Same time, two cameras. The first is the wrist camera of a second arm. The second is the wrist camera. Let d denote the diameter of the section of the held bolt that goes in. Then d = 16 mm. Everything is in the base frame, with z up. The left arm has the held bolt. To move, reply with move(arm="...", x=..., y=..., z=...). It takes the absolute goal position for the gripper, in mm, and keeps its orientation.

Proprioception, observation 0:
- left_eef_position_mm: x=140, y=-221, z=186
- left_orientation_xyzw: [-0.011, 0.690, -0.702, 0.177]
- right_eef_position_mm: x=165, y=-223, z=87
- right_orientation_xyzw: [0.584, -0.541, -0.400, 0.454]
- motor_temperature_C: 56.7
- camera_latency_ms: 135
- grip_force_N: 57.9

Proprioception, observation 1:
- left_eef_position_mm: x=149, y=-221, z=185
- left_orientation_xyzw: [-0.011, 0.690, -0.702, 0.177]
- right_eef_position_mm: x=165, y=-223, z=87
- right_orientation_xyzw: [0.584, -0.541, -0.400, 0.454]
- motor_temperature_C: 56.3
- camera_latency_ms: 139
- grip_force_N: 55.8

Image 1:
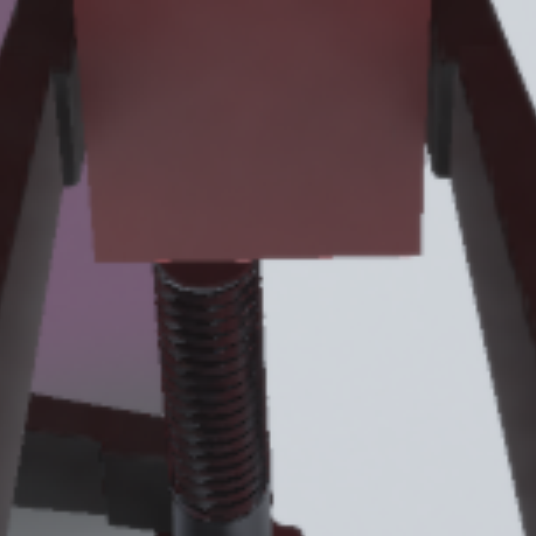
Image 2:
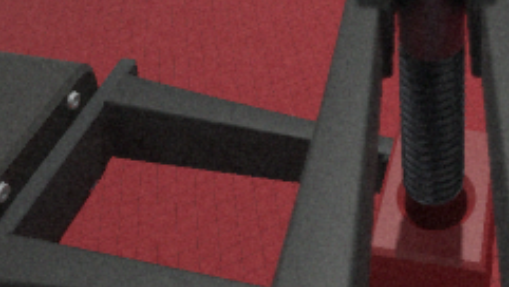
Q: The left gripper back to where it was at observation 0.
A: move(arm="left", x=140, y=-221, z=186)
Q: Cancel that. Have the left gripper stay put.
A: move(arm="left", x=149, y=-221, z=185)
